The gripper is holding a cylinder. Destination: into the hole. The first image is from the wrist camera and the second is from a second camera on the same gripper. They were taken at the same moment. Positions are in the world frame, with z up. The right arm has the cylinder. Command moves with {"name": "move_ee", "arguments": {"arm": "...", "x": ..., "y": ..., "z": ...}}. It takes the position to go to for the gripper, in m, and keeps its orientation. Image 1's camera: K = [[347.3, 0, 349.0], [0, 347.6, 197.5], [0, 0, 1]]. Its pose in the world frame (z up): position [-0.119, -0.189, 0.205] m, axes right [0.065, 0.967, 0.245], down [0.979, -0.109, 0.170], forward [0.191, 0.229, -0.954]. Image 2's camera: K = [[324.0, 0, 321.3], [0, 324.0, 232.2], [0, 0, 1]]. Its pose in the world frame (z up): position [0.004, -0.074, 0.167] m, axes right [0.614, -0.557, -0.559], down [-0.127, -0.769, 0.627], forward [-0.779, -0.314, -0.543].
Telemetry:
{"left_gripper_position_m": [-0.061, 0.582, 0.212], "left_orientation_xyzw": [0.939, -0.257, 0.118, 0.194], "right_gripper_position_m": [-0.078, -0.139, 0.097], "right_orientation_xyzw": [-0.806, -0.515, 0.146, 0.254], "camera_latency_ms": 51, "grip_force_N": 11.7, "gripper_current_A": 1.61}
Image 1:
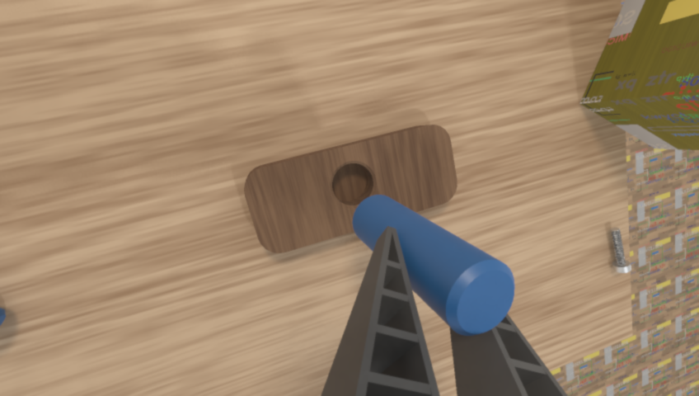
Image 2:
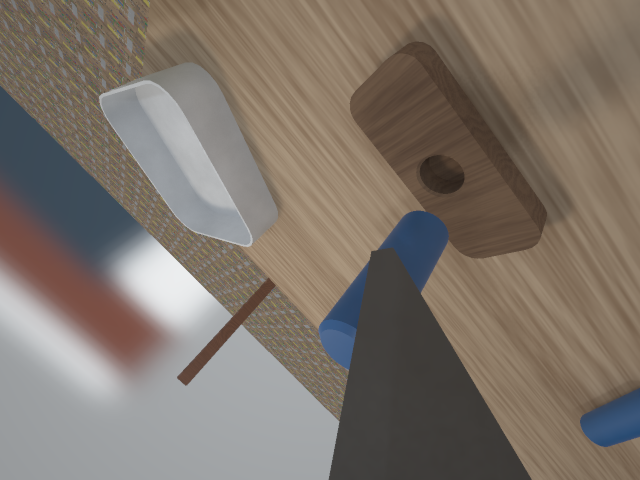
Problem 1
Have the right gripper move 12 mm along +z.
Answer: {"name": "move_ee", "arguments": {"arm": "right", "x": -0.078, "y": -0.139, "z": 0.109}}
